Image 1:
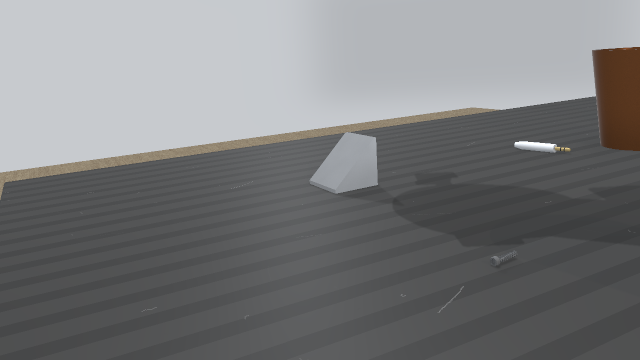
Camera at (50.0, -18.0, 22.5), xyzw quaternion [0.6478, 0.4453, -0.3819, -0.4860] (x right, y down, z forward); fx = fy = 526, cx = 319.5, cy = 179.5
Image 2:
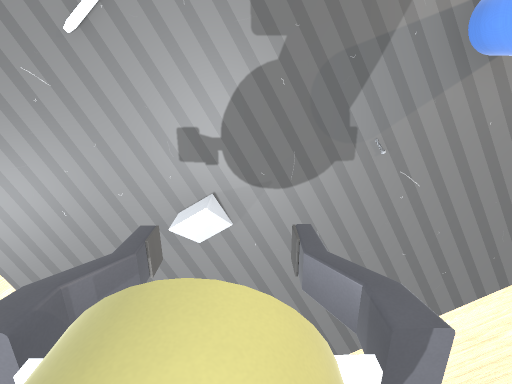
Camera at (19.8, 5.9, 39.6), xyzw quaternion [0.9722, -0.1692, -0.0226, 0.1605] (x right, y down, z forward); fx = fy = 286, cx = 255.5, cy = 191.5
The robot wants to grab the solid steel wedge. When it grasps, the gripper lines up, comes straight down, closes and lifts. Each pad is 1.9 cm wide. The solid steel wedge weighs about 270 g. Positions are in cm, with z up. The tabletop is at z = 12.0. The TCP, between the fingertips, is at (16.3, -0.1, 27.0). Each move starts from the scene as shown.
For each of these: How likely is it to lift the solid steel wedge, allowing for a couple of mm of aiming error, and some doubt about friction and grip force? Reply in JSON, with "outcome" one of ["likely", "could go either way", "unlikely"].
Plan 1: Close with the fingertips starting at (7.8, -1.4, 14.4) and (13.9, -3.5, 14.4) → {"outcome": "could go either way"}
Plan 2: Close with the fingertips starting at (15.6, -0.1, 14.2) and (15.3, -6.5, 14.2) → {"outcome": "unlikely"}
